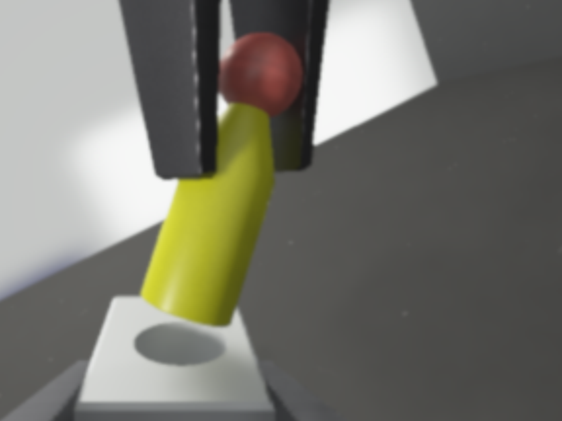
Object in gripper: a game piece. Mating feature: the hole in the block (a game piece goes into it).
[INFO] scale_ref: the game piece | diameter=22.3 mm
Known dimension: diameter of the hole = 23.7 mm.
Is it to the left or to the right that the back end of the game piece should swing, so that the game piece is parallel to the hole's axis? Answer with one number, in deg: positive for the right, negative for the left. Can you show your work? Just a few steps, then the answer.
Leading end at [185, 310]
50 mm back along its center line: [248, 109]
If it were straight, that would be at [186, 92]
The difference has a component of 65.5 px to the right
At about 4.39 px/mm, that's 65.5 / 4.39 = 14.9 mm
Its back end leans asin(14.9 / 50) = 17° that way, so its leading end points to the left
=> -17

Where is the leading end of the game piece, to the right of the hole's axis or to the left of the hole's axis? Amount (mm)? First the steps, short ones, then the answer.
Leading end at [185, 310], hole at [180, 341]
Gap along the axis ≈ 10.3 mm
Pushed straight in, it lands at [185, 350]
Its miss has a component of 4.7 px to the right
Scale that way ≈ 4.08 px/mm
Offset = 4.7 / 4.08 = 1.2 mm
=> Right, 1.2 mm

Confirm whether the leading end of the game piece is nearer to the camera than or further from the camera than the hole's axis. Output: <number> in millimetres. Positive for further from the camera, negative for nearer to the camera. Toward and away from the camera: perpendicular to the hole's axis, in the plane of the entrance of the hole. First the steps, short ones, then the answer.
Leading end at [185, 310], hole at [180, 341]
Gap along the axis ≈ 10.3 mm
Pushed straight in, it lands at [185, 350]
Its miss has a component of 9.3 px nearer to the camera
Scale that way ≈ 1.94 px/mm
Offset = 9.3 / 1.94 = 4.8 mm
=> -4.8

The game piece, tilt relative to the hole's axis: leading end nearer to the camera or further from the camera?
Nearer
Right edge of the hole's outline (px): [227, 341]
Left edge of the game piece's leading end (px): [142, 296]
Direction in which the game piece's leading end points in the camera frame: [-0.30, 0.95, -0.03]
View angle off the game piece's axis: 79°
